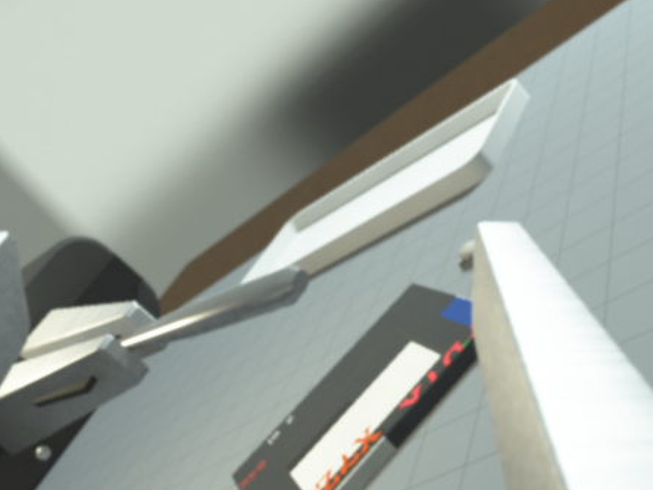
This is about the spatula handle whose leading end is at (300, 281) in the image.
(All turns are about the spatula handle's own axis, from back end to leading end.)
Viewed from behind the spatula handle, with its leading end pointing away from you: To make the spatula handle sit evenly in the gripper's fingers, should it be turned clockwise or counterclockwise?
Counterclockwise
